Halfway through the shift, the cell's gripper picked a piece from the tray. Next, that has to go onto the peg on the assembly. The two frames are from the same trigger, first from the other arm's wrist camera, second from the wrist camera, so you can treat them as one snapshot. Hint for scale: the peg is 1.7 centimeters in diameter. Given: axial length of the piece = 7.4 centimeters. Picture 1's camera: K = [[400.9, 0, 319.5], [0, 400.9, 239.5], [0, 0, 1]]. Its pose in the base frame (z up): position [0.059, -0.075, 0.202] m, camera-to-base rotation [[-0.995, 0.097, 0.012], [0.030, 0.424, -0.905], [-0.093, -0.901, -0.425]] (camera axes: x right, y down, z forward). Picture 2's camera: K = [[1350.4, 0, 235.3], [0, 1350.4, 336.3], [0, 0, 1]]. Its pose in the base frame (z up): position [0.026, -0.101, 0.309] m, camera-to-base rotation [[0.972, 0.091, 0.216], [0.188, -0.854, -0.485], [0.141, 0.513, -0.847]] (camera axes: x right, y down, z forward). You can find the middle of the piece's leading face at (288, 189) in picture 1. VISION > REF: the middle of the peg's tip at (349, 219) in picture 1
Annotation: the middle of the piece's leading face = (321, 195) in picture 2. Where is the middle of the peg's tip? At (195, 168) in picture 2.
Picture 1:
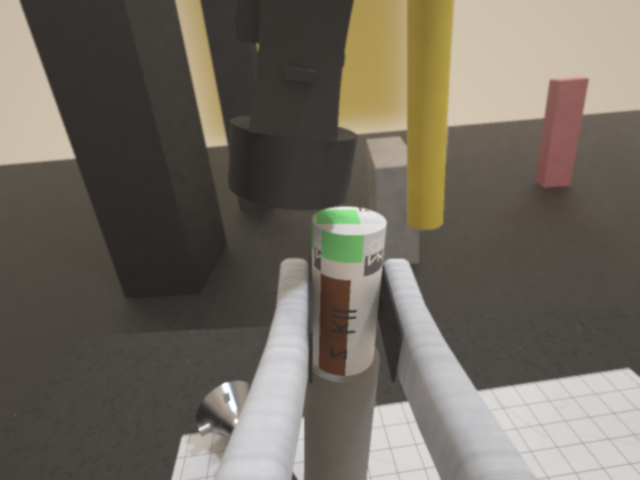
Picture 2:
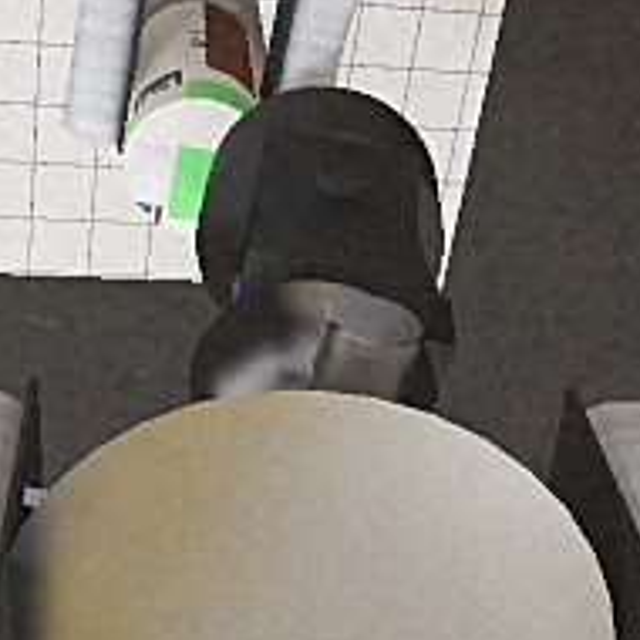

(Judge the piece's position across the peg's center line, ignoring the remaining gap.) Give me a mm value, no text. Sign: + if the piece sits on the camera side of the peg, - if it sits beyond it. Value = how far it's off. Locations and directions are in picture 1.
3.1
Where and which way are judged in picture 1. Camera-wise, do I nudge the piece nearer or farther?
farther
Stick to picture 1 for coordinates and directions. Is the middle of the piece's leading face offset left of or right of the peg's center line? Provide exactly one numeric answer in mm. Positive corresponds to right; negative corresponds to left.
-13.6
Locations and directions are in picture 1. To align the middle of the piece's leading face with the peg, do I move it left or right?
right
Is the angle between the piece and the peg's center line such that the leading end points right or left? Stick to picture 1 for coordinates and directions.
left
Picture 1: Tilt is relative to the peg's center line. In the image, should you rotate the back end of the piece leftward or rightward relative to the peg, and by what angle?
Leftward, 6.1°
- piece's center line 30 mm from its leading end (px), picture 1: (304, 34)
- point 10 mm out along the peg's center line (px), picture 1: (351, 177)
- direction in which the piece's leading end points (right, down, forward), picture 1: [-0.13, 0.91, 0.40]
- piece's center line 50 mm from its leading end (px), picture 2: (308, 449)
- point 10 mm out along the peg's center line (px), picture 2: (196, 204)
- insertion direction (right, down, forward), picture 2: [-0.03, -0.50, 0.87]
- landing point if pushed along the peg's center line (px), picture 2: (315, 167)
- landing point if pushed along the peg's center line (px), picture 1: (289, 223)
